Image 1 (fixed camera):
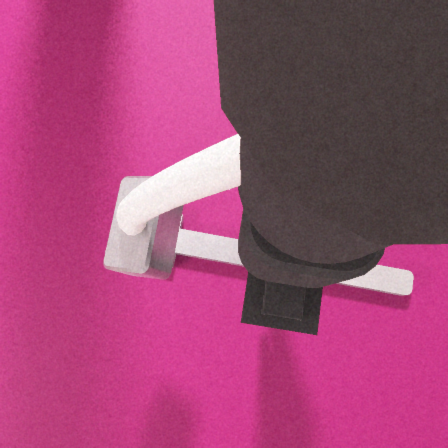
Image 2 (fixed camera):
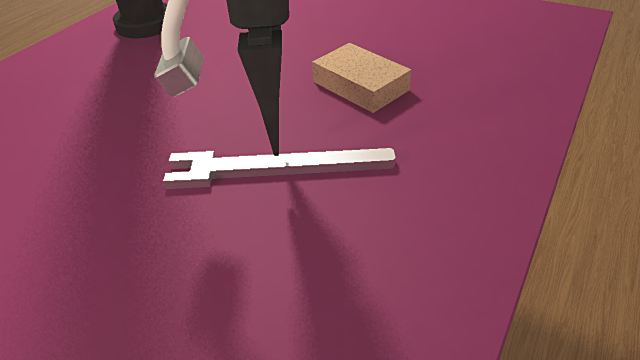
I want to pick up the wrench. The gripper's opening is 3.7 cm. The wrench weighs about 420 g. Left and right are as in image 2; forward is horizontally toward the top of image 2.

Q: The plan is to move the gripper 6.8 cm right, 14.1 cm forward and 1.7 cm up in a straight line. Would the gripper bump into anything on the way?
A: No
